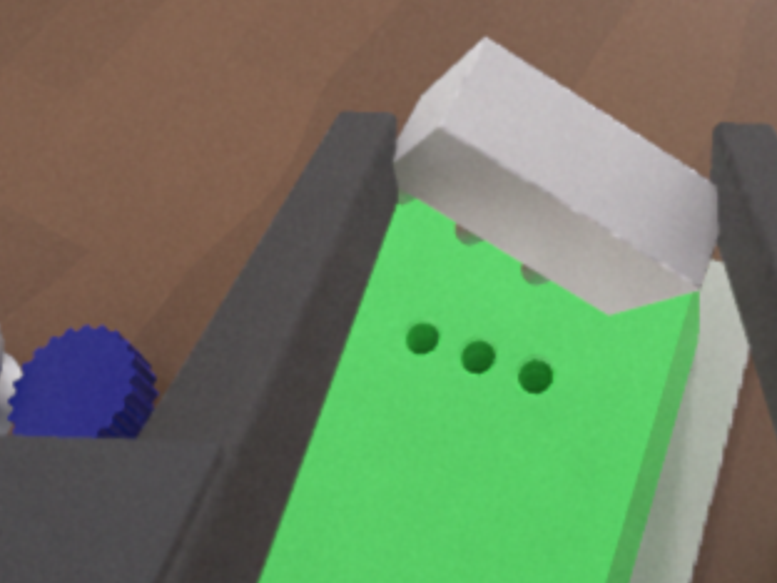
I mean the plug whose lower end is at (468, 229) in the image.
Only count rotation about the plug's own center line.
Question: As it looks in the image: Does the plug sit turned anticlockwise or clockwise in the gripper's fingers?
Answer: clockwise

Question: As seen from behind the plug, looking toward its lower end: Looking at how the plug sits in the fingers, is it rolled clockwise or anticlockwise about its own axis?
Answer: clockwise
